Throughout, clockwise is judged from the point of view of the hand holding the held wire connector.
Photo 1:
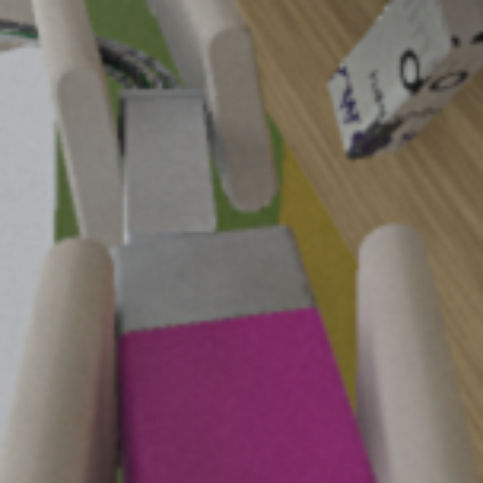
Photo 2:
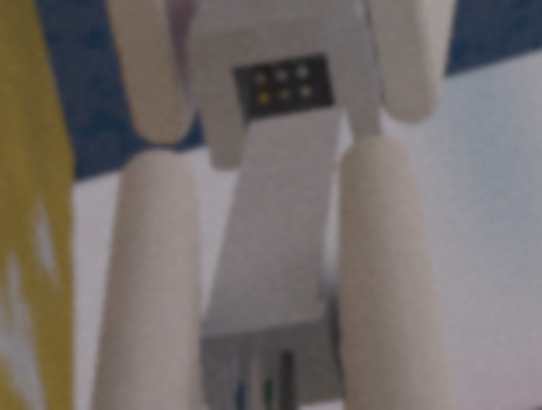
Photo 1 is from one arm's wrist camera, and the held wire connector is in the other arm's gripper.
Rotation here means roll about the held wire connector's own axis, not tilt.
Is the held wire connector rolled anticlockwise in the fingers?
Yes
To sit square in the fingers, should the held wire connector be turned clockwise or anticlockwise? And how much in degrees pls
Clockwise, 12 degrees
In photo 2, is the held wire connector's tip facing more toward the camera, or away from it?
Away
